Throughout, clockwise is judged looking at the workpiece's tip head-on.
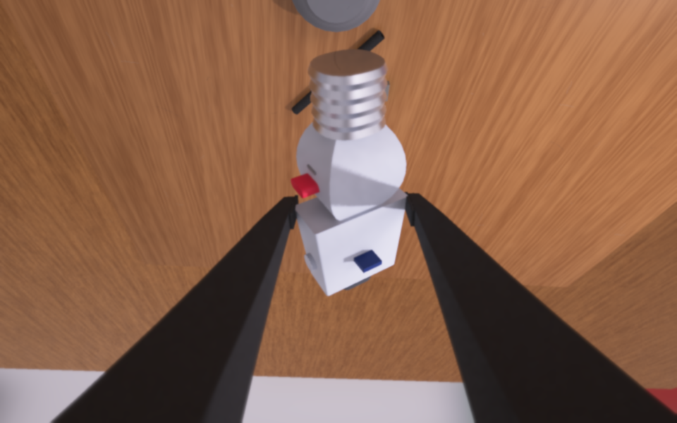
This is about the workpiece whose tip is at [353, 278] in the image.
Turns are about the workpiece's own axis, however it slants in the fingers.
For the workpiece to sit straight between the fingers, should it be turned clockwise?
no
